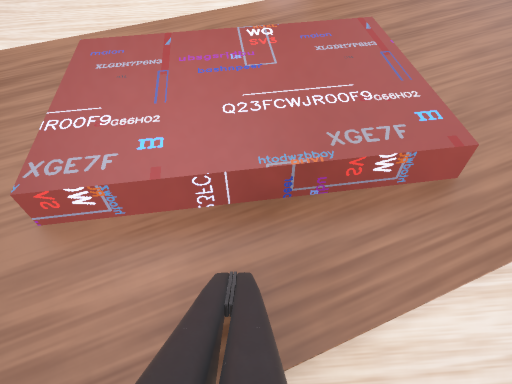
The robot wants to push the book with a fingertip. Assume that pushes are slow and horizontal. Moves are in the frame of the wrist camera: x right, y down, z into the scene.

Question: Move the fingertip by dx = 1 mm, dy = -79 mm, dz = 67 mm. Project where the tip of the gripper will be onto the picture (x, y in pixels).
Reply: (242, 106)

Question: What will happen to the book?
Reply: It slides along with almost no turn.
